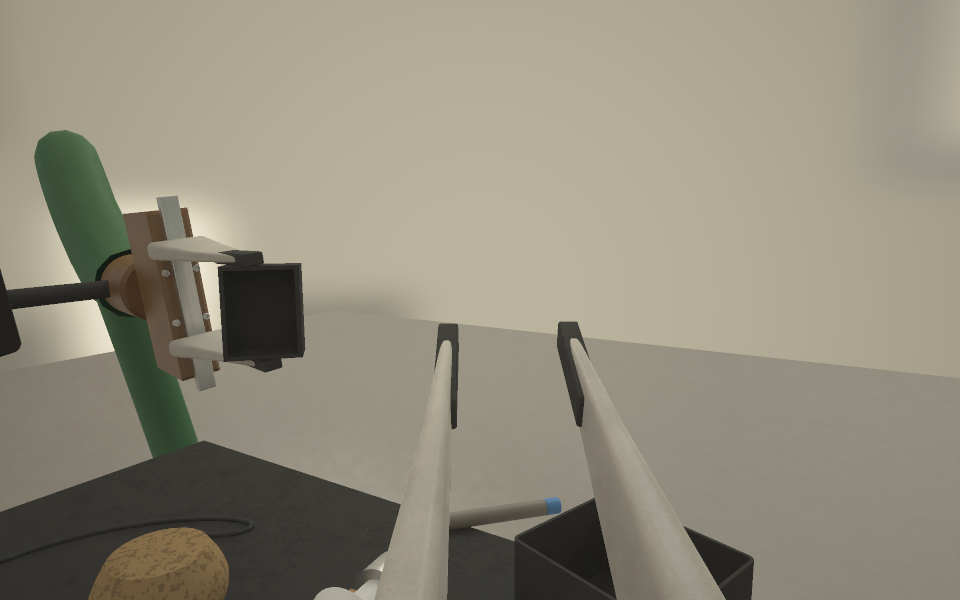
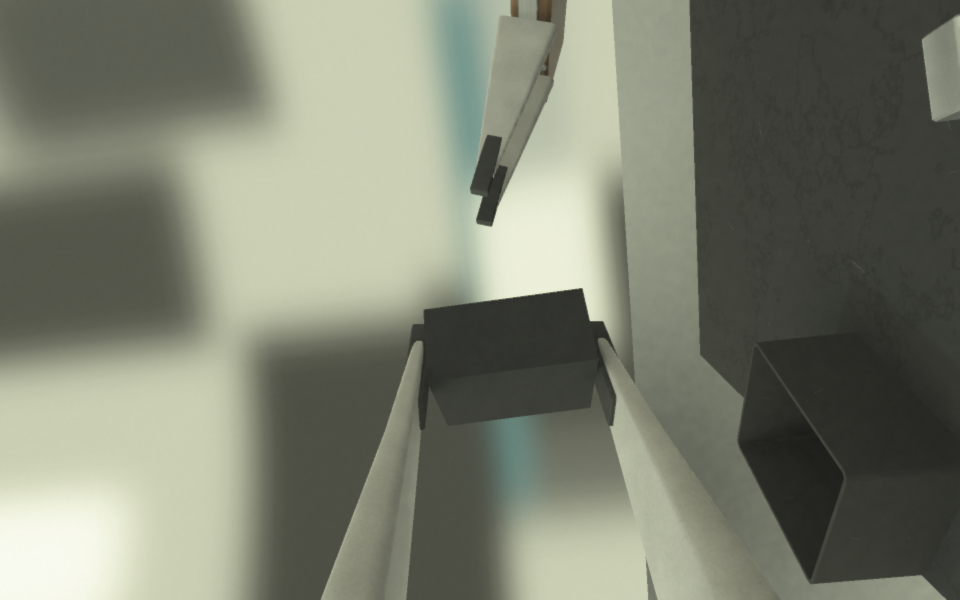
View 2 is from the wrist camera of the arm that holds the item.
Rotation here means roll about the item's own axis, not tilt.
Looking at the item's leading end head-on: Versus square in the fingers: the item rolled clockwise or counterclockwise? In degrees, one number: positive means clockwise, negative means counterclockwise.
6.2
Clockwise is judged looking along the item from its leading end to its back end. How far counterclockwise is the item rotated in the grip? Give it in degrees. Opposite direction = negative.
-6.2
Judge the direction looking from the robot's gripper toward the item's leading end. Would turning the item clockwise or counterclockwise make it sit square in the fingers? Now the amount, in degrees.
6.2° clockwise
